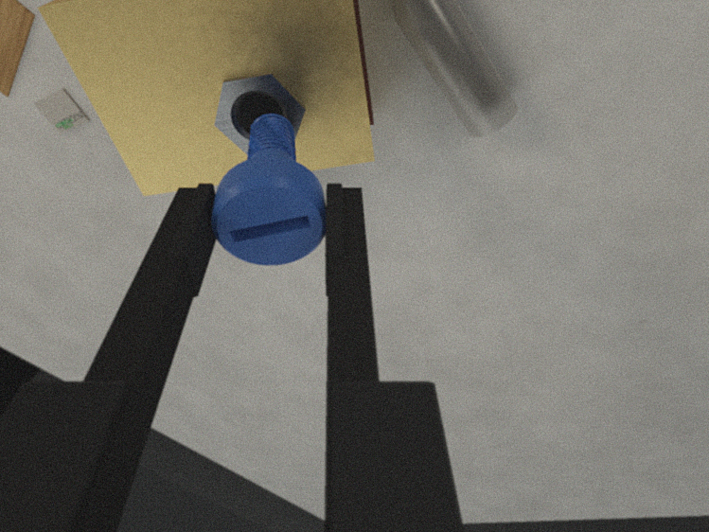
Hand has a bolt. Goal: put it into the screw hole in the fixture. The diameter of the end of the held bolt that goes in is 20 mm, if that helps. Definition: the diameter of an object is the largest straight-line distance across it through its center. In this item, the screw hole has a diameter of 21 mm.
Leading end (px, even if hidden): [272, 133]
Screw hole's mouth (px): [259, 117]
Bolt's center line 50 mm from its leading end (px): [271, 199]
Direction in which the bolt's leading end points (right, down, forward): [-0.10, -0.62, 0.77]
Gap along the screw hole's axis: 1.1 mm
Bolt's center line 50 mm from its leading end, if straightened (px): [256, 199]
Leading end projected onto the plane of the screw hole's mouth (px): [272, 131]
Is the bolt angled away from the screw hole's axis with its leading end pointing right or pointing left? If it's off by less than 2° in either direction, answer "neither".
Left
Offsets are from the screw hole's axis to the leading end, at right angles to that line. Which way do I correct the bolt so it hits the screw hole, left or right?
left
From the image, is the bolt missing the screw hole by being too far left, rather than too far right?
No
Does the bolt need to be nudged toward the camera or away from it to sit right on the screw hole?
Toward it
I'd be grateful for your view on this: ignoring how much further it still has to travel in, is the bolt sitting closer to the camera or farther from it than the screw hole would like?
farther
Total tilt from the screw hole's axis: 6°
